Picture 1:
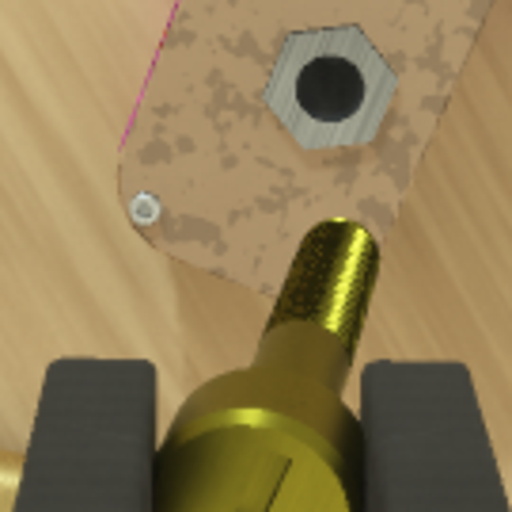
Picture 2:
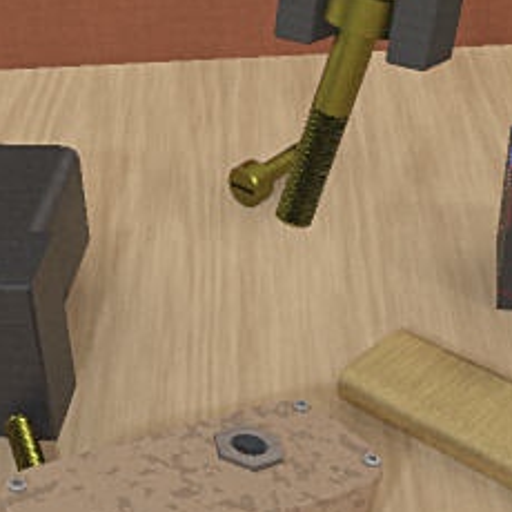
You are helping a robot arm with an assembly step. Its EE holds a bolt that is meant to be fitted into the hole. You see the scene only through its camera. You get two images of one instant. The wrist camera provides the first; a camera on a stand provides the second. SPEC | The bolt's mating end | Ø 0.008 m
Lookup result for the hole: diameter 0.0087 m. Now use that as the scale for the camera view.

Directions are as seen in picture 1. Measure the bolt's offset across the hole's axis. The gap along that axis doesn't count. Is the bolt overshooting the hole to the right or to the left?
right
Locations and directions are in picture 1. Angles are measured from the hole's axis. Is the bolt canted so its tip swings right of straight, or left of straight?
Right
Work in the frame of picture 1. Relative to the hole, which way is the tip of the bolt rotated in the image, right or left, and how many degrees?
Right, 7 degrees
